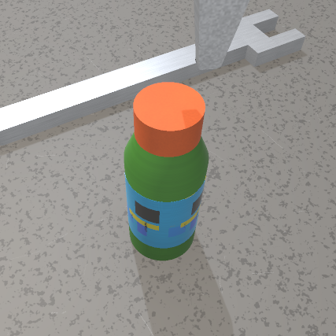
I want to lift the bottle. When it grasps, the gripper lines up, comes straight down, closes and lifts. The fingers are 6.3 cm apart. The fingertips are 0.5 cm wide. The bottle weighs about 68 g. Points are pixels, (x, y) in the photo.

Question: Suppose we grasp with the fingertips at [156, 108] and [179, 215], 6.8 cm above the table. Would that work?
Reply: Yes
